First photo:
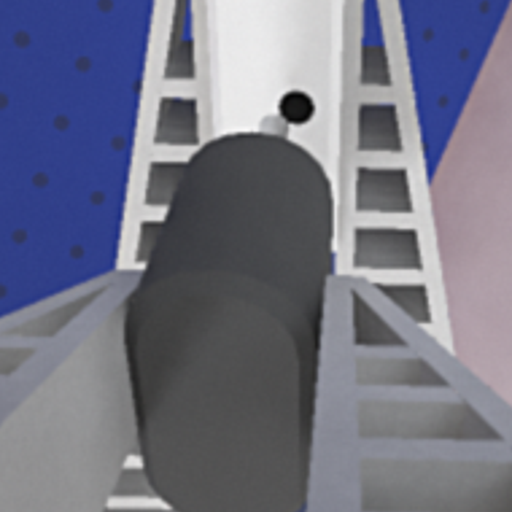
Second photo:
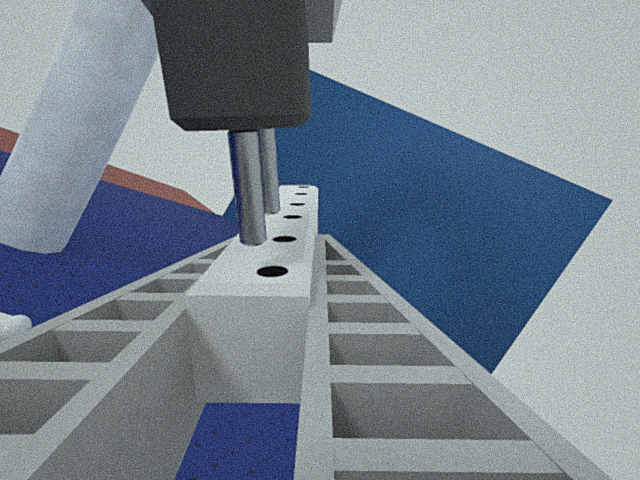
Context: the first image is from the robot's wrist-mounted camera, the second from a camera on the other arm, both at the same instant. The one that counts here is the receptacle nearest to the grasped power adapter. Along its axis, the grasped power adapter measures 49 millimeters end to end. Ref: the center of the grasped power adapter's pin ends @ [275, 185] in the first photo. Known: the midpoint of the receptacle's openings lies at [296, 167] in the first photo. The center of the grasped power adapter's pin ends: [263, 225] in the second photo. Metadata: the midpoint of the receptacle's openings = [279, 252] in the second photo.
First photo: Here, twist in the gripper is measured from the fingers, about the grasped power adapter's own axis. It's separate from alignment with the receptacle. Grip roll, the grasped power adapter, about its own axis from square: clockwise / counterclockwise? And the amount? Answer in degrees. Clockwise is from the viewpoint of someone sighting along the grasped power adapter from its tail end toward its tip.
Counterclockwise, 0.1°

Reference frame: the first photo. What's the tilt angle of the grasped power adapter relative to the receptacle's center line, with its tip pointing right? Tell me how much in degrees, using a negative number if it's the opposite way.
2.0

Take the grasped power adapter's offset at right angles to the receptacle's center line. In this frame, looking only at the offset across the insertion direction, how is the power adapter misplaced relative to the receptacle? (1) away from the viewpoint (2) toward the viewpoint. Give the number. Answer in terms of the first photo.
1

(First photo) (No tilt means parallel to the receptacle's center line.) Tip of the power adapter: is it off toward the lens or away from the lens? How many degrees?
Toward the lens, 3.0°

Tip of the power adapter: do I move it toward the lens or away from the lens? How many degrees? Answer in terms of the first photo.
Away from the lens, 3.0°
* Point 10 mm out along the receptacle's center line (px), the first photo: [293, 198]
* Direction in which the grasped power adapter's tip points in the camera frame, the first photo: [0.05, -0.60, 0.80]
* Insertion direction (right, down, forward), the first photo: [0.00, -0.56, 0.83]
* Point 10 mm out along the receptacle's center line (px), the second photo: [277, 201]
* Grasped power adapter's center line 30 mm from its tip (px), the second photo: [246, 45]
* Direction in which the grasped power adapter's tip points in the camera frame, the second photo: [0.03, 0.94, 0.33]
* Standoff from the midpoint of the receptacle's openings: 5.5 mm
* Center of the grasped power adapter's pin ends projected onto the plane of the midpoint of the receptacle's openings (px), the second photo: [264, 253]
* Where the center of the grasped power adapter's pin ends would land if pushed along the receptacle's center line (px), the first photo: [277, 168]
